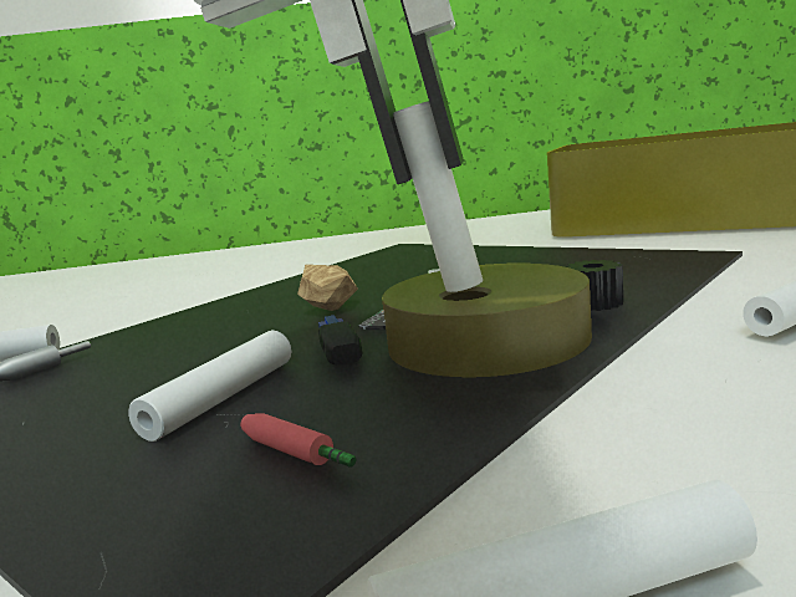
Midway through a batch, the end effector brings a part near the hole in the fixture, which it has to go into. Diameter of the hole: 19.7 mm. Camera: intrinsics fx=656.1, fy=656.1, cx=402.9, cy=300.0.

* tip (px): [464, 284]
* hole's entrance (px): [465, 293]
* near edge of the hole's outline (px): [465, 299]
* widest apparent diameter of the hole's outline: 46 px
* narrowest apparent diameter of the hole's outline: 11 px
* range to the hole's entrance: 28.1 cm
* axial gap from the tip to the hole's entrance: 3.7 mm
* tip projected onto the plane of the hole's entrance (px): [465, 293]
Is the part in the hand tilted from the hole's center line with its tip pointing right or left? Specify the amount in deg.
right, 11 degrees
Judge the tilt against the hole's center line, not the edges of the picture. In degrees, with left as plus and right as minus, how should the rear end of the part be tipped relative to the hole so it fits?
-11°
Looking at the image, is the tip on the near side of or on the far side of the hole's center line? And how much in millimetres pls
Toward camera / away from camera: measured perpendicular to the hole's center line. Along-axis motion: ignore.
far side, 0.3 mm
